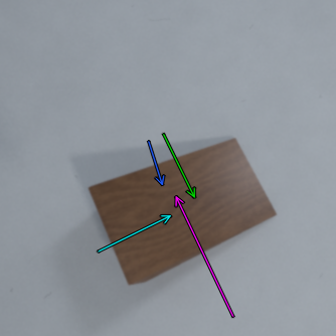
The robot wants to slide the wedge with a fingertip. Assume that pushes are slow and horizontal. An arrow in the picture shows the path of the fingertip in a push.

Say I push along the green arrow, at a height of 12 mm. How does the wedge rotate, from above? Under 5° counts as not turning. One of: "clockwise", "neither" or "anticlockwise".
clockwise
